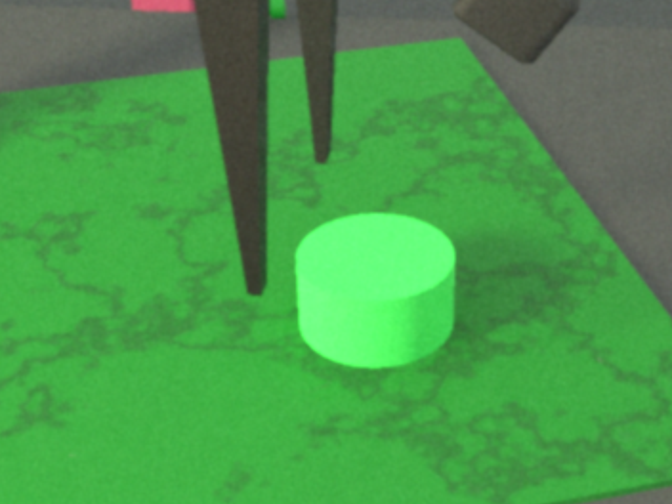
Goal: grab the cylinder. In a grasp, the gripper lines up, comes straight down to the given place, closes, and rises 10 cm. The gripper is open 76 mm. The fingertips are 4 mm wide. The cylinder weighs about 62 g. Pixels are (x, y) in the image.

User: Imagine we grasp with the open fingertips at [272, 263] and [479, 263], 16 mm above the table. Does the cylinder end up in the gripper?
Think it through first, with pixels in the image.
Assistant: Way in: clear.
The fingers overlap it by 12 mm from their tips.
Width at the pads: 51 mm
Once gripped, the pads press on it about 20° from head-on.
Weight: about 62 g
Center of mass: [375, 288], 13 mm horizontally from the middle of where it's gripped
The pads can hold that.
Answer: Yes
